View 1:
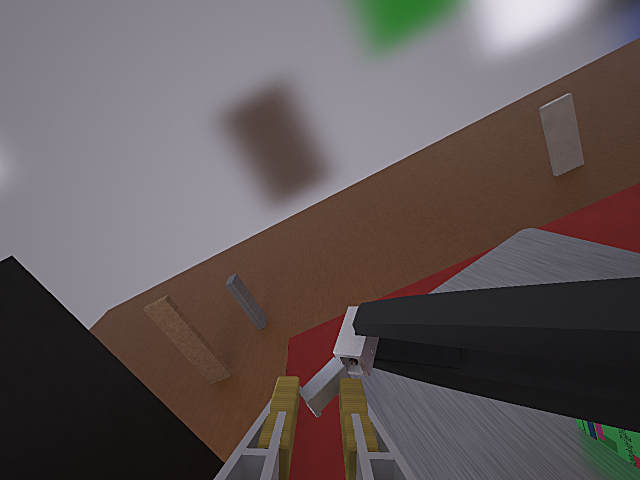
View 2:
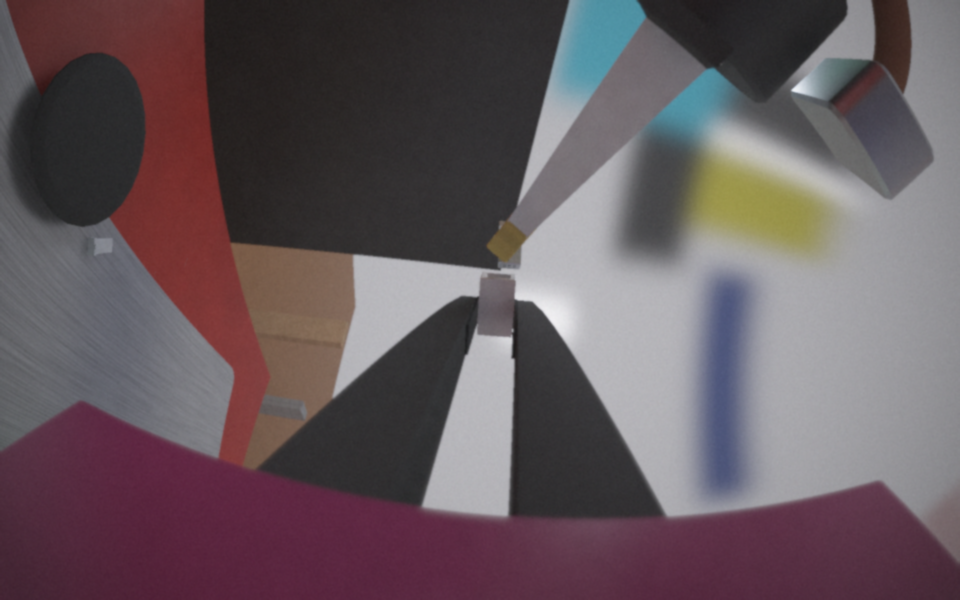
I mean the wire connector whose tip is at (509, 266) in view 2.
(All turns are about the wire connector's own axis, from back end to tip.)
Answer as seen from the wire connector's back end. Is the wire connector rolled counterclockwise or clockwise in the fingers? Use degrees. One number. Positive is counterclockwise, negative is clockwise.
31.9
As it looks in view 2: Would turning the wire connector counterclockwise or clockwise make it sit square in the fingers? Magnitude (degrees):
counterclockwise, 31.9°
